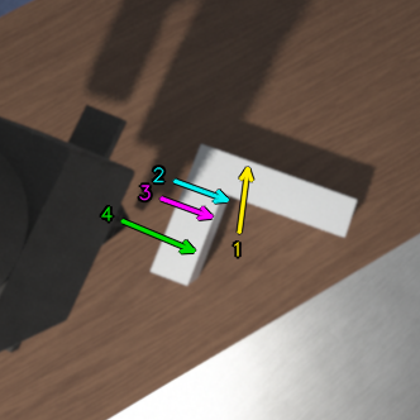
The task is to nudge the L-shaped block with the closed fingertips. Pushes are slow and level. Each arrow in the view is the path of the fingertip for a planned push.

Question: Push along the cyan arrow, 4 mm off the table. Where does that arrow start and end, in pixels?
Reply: From (175, 181) to (226, 199)

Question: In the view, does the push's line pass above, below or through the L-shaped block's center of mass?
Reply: Through it

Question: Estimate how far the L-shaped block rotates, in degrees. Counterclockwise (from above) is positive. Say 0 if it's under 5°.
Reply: 0
